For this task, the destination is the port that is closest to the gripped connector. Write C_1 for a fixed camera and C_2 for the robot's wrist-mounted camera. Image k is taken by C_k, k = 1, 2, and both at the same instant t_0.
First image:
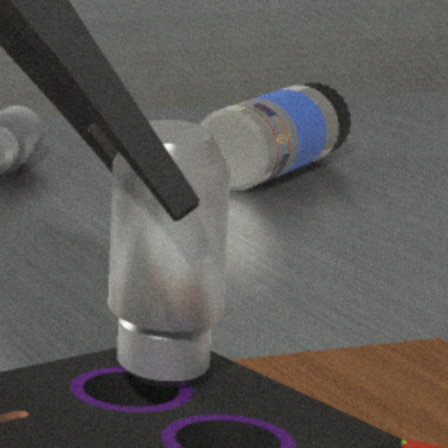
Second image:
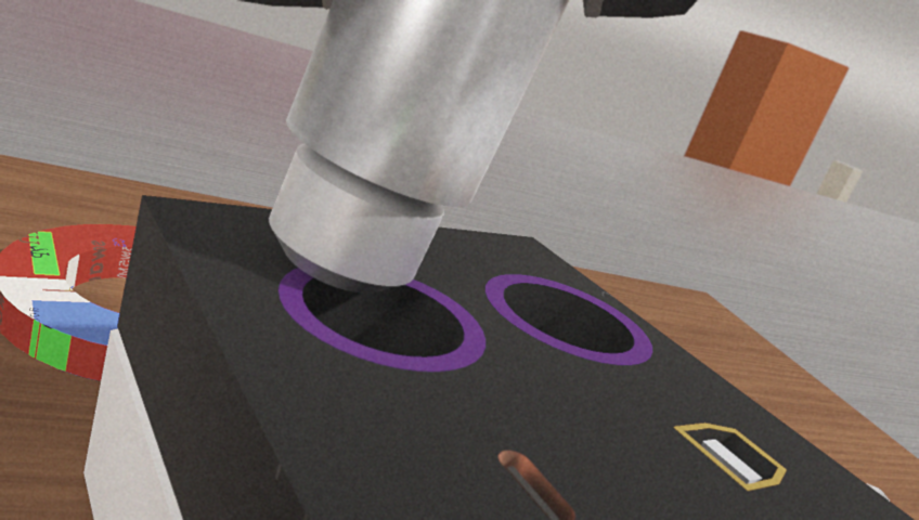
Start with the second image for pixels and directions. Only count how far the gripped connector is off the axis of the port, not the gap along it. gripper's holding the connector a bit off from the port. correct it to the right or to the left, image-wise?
to the right
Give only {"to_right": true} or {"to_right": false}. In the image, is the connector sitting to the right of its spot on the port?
{"to_right": false}
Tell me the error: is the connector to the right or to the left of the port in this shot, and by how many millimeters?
To the left, 7.0 millimeters
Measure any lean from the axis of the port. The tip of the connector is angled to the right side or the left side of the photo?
It is angled to the left side.
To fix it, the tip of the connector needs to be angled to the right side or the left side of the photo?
It needs to be angled to the right side.
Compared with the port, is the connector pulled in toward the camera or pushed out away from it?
Pushed out
